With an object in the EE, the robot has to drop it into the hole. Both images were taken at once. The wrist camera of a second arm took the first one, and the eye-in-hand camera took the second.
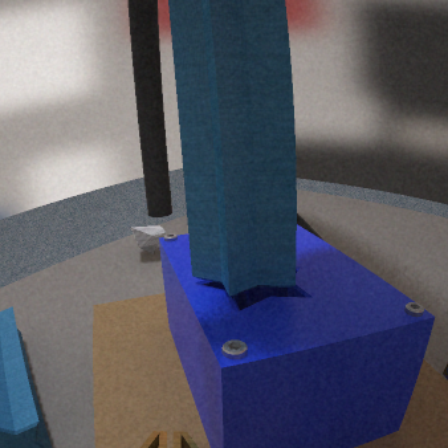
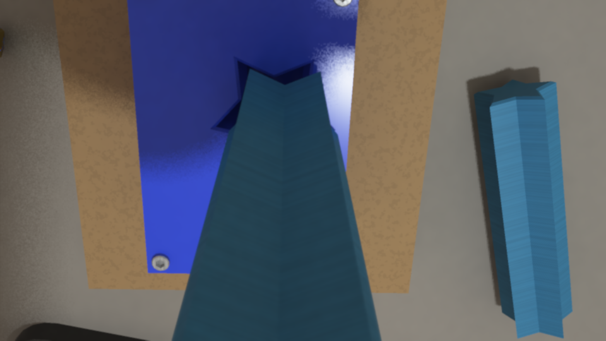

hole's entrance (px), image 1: (256, 281)
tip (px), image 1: (246, 277)
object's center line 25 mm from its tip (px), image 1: (244, 210)
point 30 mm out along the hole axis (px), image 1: (256, 202)
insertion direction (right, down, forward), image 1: [0.08, 0.87, 0.49]
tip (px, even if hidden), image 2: (284, 114)
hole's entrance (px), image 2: (273, 111)
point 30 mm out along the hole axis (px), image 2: (271, 139)
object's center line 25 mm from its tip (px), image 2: (283, 142)
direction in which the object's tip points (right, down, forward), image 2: [-0.02, -0.43, 0.90]
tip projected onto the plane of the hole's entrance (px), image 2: (284, 113)
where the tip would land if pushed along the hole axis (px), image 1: (246, 282)
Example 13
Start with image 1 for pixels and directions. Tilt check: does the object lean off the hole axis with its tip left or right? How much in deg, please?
1° right
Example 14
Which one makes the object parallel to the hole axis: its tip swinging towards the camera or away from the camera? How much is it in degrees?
3° away
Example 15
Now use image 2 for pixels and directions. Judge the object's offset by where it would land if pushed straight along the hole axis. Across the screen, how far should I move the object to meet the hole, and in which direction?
3.9 mm to the left
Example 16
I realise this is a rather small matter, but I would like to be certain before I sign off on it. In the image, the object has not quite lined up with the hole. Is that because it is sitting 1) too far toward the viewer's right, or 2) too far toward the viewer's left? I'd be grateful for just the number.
1
